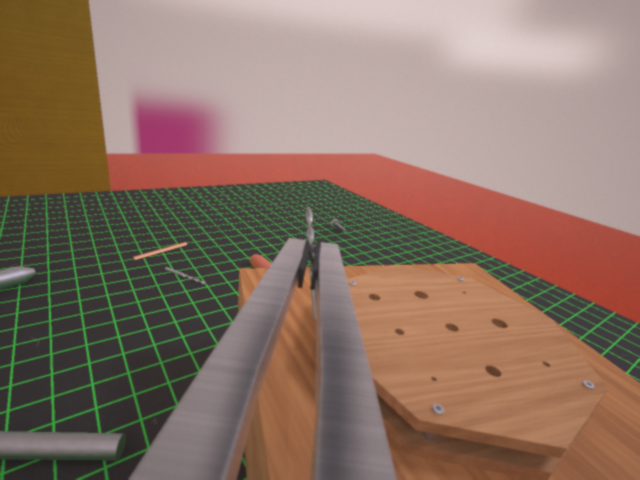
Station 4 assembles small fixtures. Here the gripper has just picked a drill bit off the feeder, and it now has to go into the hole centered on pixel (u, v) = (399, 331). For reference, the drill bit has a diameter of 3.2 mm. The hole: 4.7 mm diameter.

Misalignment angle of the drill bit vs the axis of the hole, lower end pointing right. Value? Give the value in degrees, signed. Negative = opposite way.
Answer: 14

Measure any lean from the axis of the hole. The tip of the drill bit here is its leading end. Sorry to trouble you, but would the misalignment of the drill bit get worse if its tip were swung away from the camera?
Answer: No

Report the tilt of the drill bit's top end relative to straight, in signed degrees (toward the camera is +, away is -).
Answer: -12°

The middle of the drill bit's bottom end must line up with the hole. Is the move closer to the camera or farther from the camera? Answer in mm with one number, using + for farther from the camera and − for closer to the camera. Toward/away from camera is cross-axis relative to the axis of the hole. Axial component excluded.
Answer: 9.9

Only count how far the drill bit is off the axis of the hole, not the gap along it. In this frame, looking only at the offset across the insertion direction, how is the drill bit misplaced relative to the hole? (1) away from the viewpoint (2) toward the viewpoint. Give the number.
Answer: 2
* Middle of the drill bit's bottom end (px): [316, 318]
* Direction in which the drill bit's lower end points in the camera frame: [0.07, 0.98, 0.16]
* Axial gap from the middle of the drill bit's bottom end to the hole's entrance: 3.5 mm
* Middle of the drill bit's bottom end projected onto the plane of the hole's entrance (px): [315, 324]
